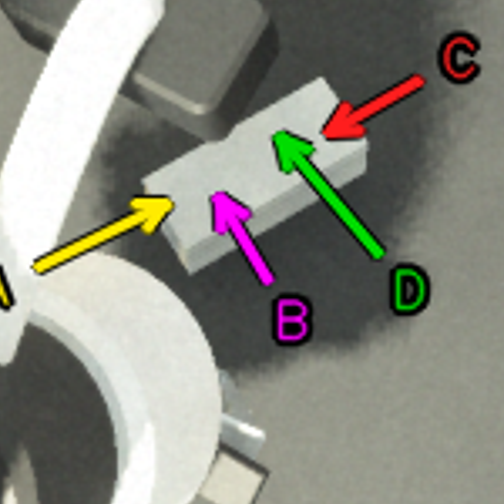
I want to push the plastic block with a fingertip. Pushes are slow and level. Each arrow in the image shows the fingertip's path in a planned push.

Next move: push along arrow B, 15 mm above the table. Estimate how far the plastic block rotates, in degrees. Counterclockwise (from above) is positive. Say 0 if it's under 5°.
-35
